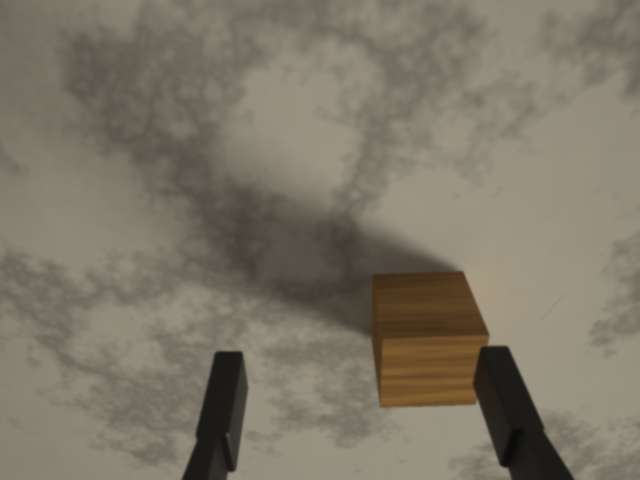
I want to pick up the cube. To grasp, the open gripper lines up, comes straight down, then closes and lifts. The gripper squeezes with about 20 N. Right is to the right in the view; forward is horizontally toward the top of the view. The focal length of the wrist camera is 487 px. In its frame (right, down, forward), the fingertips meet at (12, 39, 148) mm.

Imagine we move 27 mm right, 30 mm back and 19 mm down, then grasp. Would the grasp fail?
No
